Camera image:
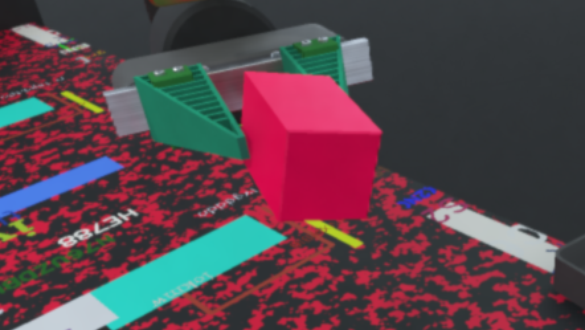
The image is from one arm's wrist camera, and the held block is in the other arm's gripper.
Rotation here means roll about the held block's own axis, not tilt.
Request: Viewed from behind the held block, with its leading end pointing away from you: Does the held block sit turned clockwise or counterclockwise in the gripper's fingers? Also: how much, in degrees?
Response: counterclockwise, 15°

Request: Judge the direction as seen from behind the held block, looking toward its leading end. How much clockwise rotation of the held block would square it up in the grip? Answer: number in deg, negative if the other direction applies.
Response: +15

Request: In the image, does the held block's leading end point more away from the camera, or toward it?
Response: toward
